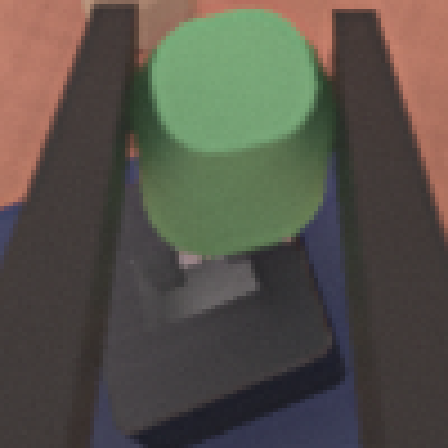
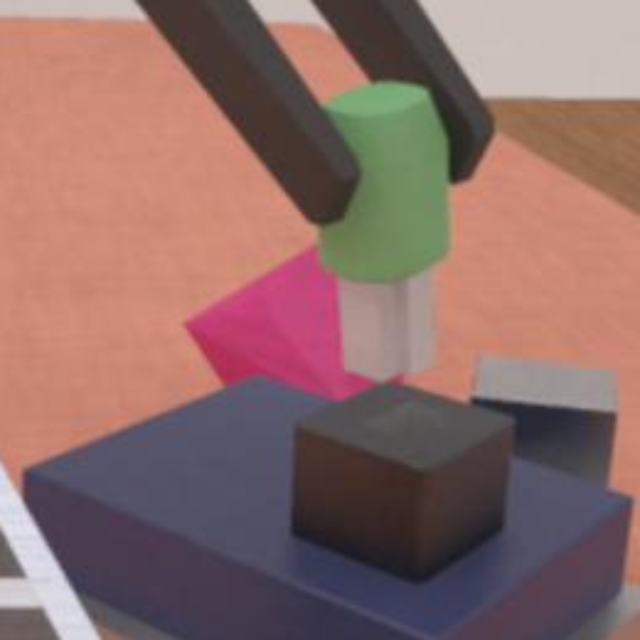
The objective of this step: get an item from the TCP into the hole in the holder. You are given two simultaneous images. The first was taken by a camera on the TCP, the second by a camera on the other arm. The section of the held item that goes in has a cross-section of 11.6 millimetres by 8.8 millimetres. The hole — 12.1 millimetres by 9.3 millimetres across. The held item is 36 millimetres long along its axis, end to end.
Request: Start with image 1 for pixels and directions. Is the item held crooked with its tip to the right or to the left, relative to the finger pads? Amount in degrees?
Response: 0°
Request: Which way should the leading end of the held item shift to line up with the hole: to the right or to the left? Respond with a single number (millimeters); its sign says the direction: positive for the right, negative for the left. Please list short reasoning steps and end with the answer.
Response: Tip at (230, 218), hole at (194, 275)
Gap along the axis ≈ 10.7 mm
Pushed straight in, it lands at (246, 246)
Its miss has a component of 52.2 px to the right
Scale that way ≈ 9.2 px/mm
Offset = 52.2 / 9.2 = 5.7 mm
Answer: -5.7
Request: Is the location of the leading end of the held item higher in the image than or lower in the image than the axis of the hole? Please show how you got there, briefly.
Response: Tip at (230, 218), hole at (194, 275)
Gap along the axis ≈ 10.7 mm
Pushed straight in, it lands at (246, 246)
Its miss has a component of 26.9 px toward the top of the picture
Scale that way ≈ 10.24 px/mm
Offset = 26.9 / 10.24 = 2.6 mm
Answer: Higher
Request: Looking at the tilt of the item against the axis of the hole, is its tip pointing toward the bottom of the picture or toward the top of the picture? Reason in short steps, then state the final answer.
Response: Tip at (230, 218)
30 mm back along its center line: (232, 107)
If it were straight, that would be at (173, 119)
The difference has a component of 10.4 px toward the top of the picture
At about 12.2 px/mm, that's 10.4 / 12.2 = 0.9 mm
Its rear end leans asin(0.9 / 30) = 2° that way, so its tip points toward the bottom of the picture
Answer: Down
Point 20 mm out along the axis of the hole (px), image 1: (156, 224)
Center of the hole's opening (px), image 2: (406, 419)
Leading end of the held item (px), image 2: (391, 360)
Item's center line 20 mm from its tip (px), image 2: (383, 221)
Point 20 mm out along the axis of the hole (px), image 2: (416, 283)
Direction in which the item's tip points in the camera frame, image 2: [0.06, 0.88, 0.46]
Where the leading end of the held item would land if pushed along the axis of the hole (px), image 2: (385, 433)
